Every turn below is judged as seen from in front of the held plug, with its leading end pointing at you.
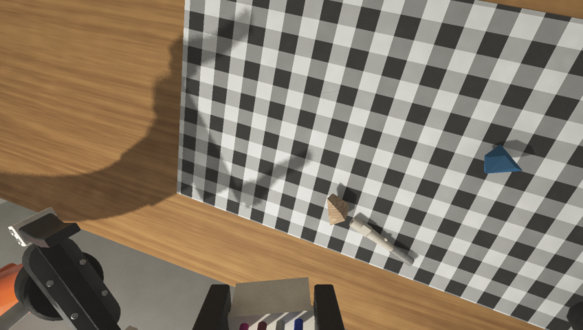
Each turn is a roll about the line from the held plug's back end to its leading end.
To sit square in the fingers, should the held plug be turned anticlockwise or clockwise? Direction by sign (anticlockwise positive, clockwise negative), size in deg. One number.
6
